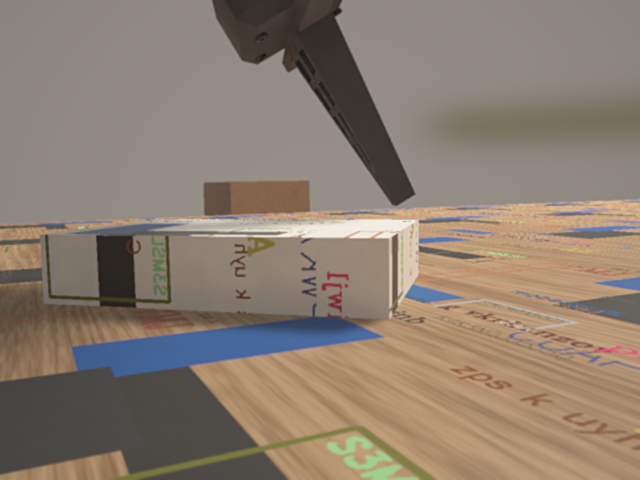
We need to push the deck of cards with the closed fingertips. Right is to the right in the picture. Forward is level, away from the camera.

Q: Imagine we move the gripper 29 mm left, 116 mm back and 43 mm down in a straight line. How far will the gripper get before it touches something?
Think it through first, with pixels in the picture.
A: Path of the gripper's tip: (403, 199) to (338, 432)
Height above the table: 26 mm to -17 mm
After 16 mm, a finger hits the deck of cards at (389, 219).
Answer: About 16 mm
